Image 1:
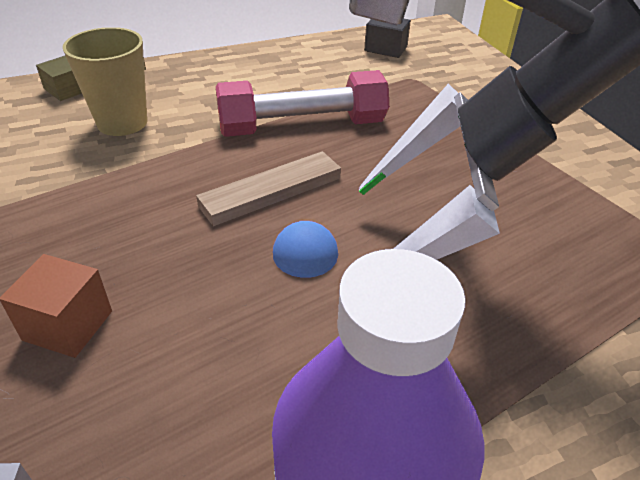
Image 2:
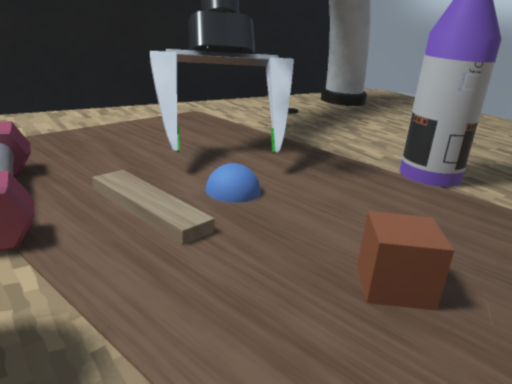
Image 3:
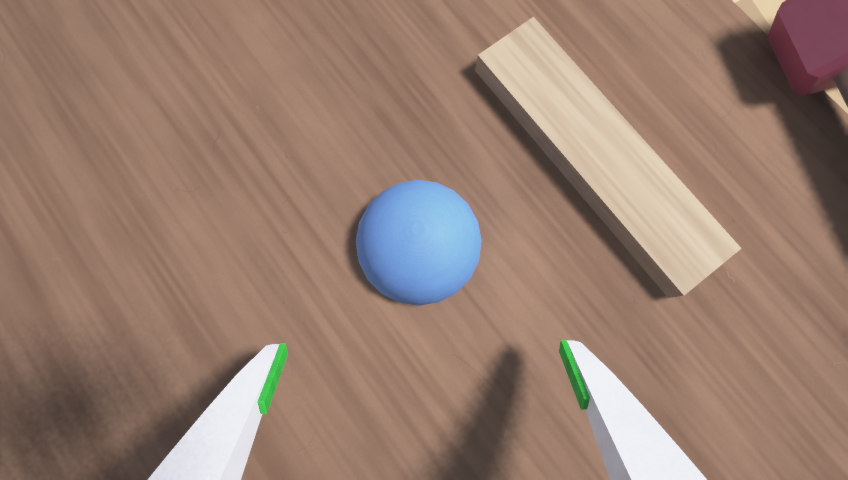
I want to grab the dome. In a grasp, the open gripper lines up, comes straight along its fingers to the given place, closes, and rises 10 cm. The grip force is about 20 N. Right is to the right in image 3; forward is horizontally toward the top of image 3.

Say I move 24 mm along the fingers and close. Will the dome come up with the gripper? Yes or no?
No
